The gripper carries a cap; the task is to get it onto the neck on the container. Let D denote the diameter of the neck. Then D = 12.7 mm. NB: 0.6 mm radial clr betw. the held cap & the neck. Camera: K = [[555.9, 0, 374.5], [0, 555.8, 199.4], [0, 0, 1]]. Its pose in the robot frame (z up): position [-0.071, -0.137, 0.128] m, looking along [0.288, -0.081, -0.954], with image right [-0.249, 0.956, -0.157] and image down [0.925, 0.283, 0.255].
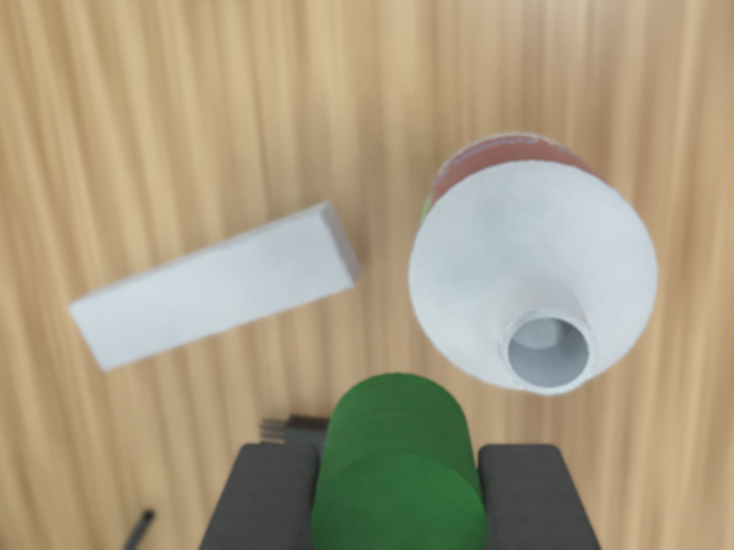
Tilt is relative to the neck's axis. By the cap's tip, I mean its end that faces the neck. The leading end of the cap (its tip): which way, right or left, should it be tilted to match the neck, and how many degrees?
Right, 7°
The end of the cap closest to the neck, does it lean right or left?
It leans left.
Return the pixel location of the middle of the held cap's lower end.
x=398, y=434
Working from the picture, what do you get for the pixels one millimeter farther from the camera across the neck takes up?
6.8
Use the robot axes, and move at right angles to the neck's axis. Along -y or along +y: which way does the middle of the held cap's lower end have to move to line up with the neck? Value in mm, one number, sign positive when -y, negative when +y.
-16
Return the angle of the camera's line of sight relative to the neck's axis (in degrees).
31 degrees
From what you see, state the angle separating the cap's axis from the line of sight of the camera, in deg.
36 degrees
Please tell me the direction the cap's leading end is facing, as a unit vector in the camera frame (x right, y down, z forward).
[0.04, -0.23, 0.97]
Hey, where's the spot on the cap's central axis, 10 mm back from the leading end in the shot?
x=398, y=496
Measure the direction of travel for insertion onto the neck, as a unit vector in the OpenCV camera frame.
[0.16, -0.26, 0.95]
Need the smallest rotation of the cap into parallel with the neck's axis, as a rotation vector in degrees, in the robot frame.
[6, 3, 0]
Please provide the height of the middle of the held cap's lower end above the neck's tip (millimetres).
11 mm
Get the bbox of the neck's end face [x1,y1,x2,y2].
[499, 309, 598, 395]
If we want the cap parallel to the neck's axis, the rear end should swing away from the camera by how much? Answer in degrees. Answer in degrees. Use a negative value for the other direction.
1
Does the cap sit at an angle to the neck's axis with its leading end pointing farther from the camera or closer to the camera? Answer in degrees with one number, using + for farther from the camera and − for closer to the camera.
1
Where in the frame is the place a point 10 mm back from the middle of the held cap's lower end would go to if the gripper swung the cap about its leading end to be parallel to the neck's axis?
x=387, y=498
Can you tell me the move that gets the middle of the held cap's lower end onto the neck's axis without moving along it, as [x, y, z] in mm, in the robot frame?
[-10.4, 16.3, 0.0]
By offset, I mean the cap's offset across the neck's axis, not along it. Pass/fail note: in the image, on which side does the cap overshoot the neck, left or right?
Left
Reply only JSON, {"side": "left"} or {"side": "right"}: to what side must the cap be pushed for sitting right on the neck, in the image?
{"side": "right"}
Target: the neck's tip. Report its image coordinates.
x=547, y=353
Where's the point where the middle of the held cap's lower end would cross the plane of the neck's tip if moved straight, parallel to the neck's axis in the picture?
x=407, y=380
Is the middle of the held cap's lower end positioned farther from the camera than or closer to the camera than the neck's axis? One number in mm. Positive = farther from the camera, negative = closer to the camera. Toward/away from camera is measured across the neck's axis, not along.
5
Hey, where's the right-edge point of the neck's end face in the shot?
x=598, y=354
